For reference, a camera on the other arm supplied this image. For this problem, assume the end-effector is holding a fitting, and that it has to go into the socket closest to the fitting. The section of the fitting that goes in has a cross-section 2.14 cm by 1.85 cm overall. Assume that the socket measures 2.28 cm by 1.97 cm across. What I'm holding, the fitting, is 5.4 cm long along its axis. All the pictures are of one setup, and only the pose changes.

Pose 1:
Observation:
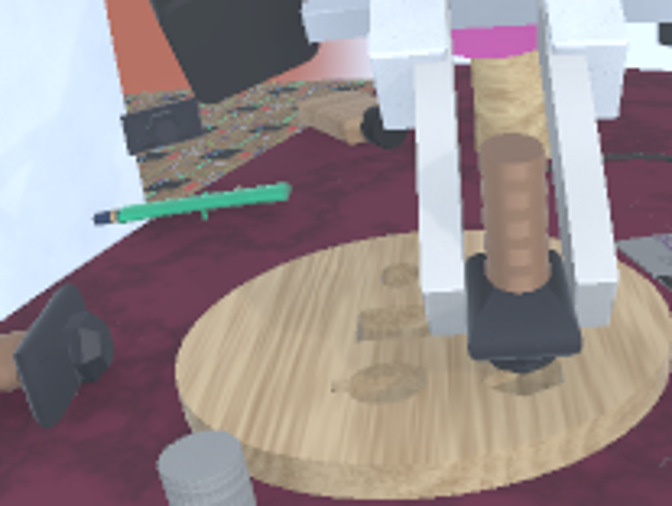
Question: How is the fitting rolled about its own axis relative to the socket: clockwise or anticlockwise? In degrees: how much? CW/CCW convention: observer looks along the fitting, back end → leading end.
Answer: 0°

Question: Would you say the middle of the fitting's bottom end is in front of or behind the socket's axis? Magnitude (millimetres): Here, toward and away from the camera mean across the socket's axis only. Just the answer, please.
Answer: 0.0 mm
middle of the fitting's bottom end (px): [521, 361]
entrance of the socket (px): [522, 373]
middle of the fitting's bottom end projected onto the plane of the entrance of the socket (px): [522, 373]

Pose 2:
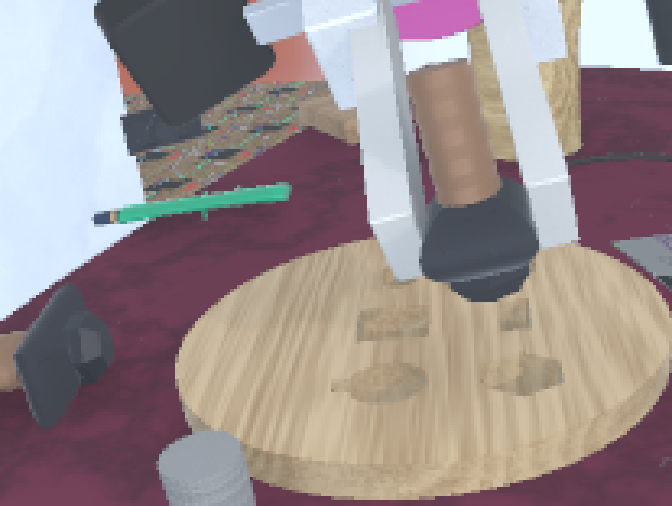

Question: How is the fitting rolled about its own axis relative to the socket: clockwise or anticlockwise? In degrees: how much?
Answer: 0°

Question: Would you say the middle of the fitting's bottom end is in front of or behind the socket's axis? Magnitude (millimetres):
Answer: in front, 0.9 mm
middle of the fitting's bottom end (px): [494, 291]
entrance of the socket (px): [522, 373]
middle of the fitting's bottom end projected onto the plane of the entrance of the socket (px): [499, 376]

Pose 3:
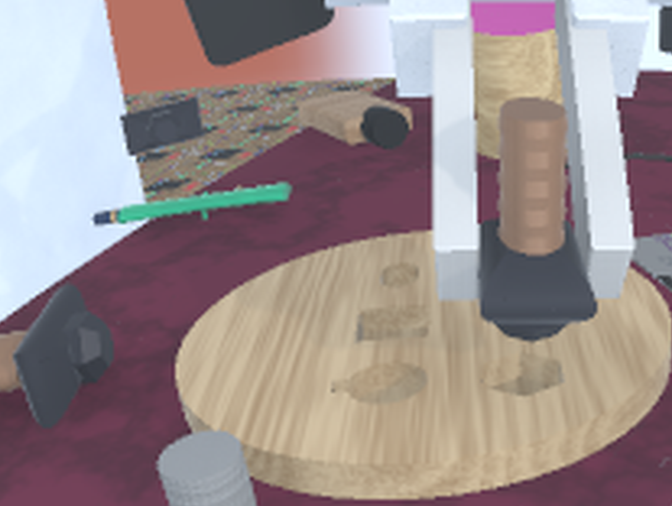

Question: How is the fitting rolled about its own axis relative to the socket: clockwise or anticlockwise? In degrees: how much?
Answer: 0°

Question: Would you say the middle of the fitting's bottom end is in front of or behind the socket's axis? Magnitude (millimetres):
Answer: behind, 0.6 mm
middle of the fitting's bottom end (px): [529, 329]
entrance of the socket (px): [522, 373]
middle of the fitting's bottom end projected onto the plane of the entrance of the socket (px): [531, 371]

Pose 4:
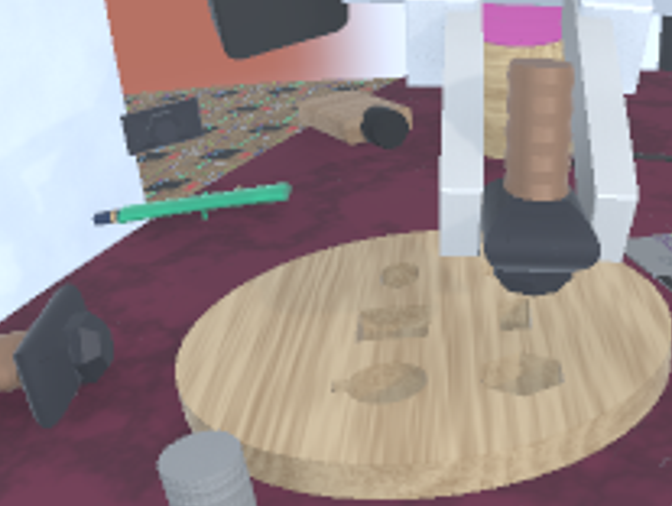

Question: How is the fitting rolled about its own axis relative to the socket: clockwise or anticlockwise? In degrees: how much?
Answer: 0°

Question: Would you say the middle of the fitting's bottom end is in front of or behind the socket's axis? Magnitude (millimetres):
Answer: behind, 5.3 mm
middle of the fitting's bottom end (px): [531, 287]
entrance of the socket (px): [522, 373]
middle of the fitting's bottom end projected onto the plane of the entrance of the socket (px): [533, 362]

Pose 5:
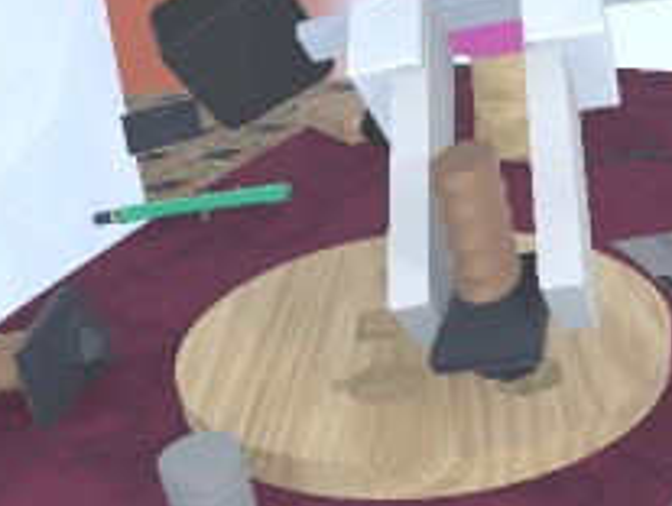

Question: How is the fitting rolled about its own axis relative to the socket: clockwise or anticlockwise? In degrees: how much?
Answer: clockwise, 9°

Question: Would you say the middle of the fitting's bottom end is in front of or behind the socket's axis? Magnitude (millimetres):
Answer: in front, 4.4 mm
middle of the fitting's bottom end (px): [511, 368]
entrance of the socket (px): [522, 373]
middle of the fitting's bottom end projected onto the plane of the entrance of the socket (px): [512, 382]
